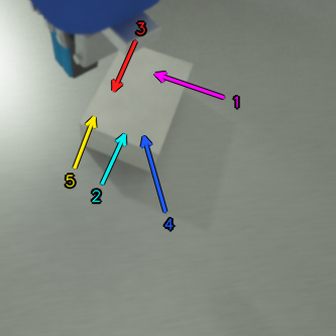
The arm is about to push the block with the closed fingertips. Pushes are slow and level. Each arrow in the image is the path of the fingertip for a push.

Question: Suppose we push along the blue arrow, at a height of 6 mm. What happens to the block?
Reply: It slides along with almost no turn.
